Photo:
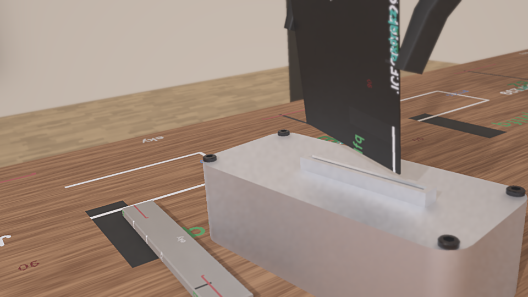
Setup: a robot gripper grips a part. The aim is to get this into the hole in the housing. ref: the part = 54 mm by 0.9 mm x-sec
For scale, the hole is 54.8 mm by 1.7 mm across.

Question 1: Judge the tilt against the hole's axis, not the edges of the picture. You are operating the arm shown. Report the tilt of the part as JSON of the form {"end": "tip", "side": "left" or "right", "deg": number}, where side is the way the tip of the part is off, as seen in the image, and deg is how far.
{"end": "tip", "side": "right", "deg": 3.2}

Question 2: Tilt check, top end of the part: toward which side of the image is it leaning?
Left

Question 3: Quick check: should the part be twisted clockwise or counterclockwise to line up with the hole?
counterclockwise

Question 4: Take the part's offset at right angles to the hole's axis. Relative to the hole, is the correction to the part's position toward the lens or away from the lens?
Toward the lens

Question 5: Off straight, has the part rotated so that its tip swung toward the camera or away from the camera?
Away from the camera

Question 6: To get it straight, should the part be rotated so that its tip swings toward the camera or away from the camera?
Toward the camera

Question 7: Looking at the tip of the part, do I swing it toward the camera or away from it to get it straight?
Toward

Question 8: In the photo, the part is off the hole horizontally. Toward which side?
The left side

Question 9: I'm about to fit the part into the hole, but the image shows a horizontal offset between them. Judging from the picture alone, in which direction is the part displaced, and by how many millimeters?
Left, 5.1 mm.
